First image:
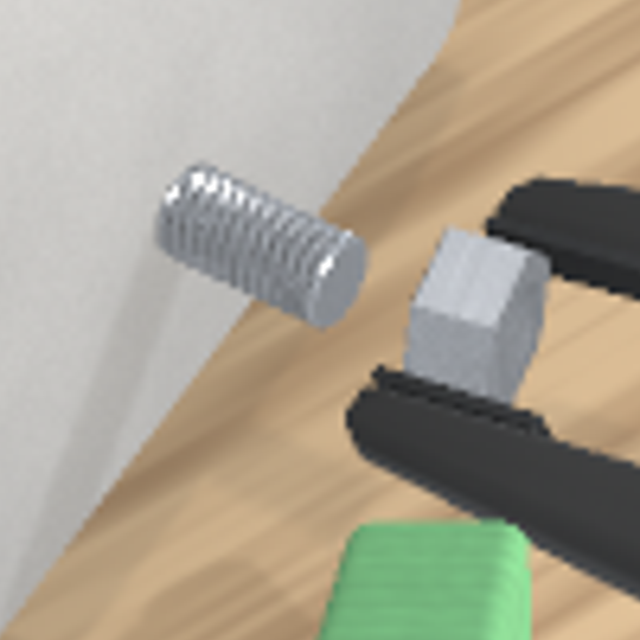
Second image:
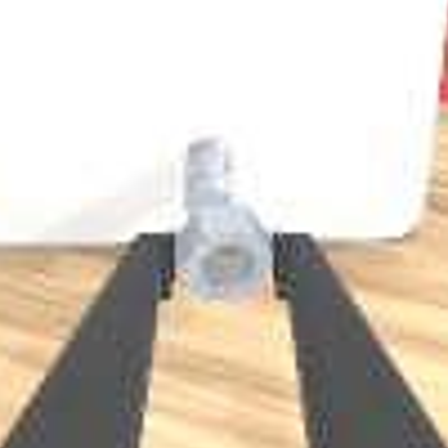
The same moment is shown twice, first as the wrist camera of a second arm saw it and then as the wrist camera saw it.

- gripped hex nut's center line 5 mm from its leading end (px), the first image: [496, 328]

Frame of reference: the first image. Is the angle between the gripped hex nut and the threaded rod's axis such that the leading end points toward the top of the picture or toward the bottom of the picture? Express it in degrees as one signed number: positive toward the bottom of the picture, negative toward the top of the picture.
+9

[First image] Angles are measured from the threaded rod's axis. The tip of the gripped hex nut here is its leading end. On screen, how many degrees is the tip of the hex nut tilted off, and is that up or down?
9°, down
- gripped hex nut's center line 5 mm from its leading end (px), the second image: [226, 259]
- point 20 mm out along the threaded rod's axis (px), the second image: [205, 287]
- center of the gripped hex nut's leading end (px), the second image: [219, 237]
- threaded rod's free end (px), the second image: [207, 205]
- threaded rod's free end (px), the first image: [341, 284]
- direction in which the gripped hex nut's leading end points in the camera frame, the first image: [-0.95, -0.29, 0.14]

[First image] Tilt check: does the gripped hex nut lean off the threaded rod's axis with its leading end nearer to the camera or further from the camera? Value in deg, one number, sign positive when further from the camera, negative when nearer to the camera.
-7

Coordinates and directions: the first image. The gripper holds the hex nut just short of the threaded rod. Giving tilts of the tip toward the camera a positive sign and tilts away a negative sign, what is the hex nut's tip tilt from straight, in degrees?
+7°
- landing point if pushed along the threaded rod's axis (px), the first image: [356, 272]

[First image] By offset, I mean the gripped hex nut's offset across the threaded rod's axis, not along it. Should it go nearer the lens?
Yes

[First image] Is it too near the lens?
No
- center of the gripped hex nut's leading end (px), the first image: [435, 310]

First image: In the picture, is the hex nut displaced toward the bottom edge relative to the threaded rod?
No

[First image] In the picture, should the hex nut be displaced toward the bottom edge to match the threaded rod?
Yes
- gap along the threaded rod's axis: 7 mm
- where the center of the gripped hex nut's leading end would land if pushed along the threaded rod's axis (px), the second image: [220, 209]
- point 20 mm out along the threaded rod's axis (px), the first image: [560, 390]
